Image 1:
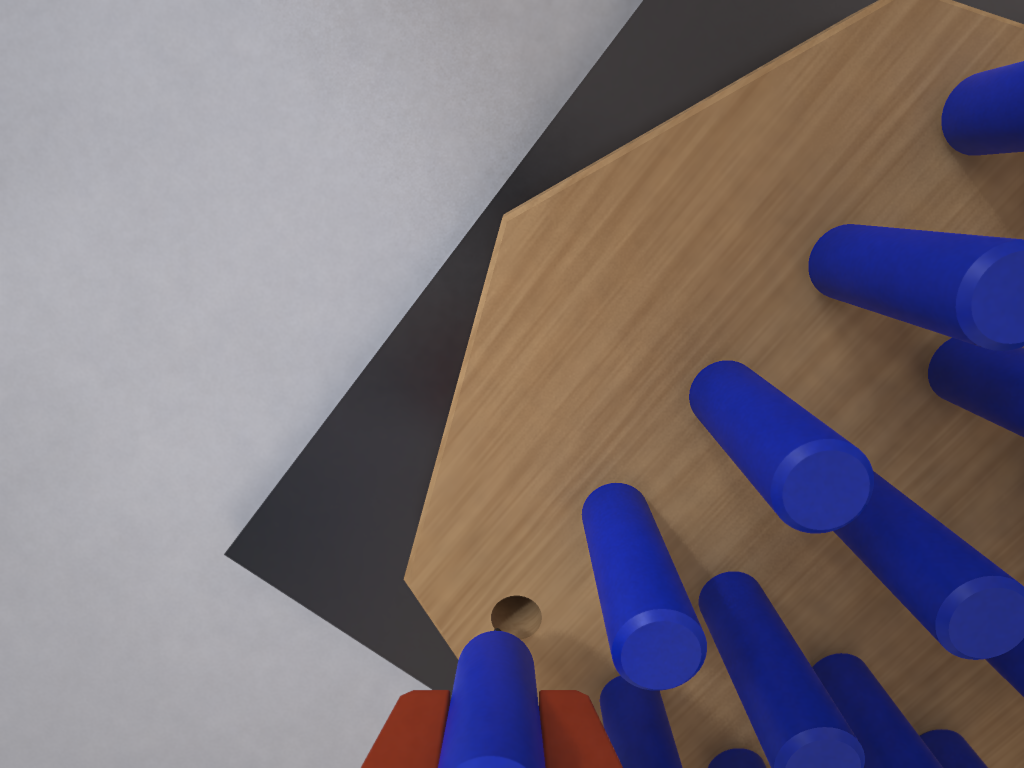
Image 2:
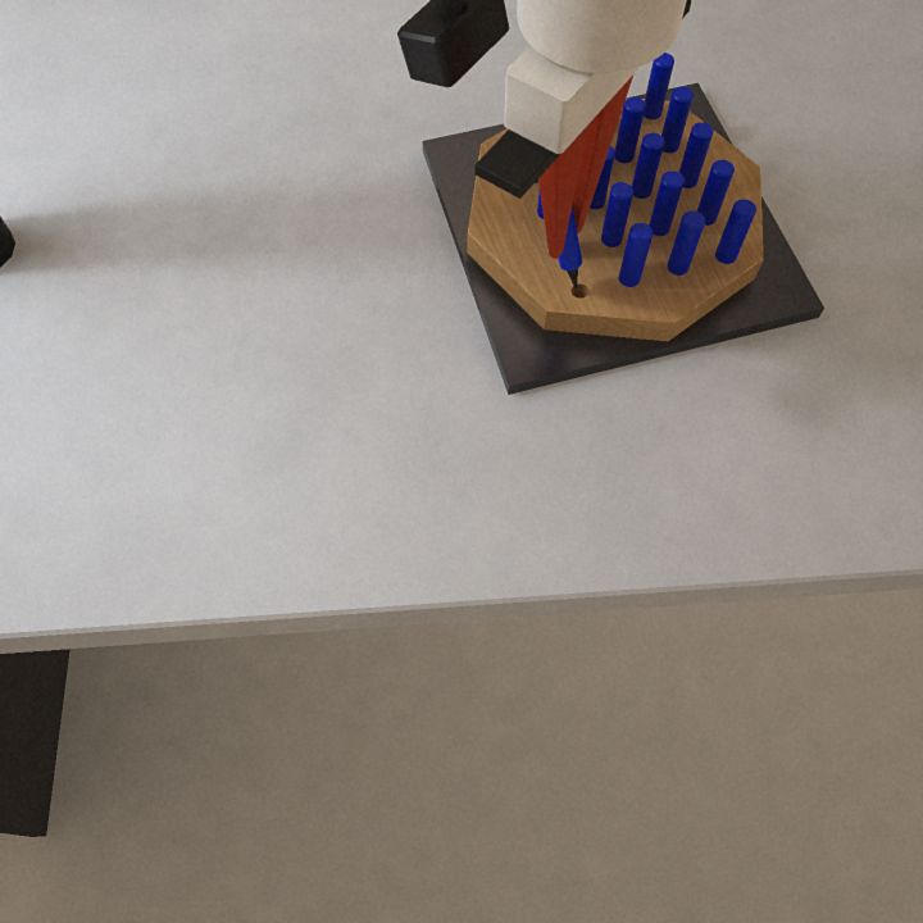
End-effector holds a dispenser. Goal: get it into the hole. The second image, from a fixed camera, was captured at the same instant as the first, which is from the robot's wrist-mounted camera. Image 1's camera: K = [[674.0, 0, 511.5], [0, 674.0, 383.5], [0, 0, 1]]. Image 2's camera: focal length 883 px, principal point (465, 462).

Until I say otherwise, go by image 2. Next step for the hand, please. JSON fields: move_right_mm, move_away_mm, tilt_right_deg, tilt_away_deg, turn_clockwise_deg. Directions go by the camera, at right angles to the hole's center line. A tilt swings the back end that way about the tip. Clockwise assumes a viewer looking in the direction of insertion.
{"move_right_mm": 2.4, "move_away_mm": 2.7, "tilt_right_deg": 16, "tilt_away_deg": -8, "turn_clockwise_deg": 0}
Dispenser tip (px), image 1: (497, 632)
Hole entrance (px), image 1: (516, 617)
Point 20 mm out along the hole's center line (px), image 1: (517, 693)
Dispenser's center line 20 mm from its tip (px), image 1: (495, 676)
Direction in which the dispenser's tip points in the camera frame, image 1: [-0.01, 0.03, 1.00]
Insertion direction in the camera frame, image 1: [0.00, -0.27, 0.96]
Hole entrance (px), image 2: (580, 291)
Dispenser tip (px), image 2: (576, 287)
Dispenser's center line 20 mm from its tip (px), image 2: (570, 259)
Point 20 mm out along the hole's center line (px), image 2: (584, 267)
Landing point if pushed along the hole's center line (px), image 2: (574, 294)
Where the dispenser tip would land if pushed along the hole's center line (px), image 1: (498, 612)
